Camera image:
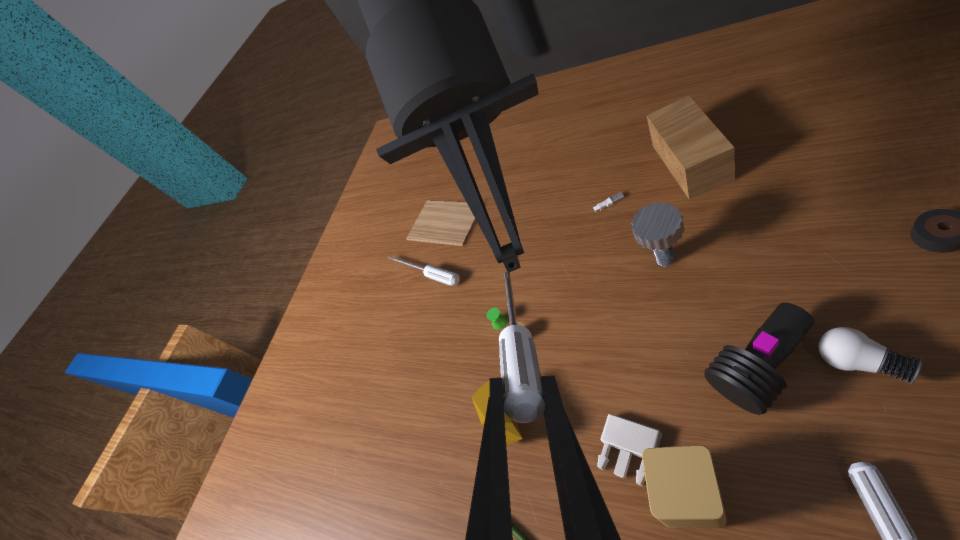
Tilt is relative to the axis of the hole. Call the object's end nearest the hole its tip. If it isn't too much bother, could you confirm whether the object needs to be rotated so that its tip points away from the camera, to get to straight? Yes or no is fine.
No
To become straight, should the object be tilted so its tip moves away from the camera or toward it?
It should be tilted so its tip moves toward the camera.
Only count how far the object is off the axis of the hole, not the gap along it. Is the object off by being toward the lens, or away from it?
Toward the lens, 1.2 mm.
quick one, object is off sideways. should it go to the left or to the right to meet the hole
to the right
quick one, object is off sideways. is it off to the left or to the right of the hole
to the left
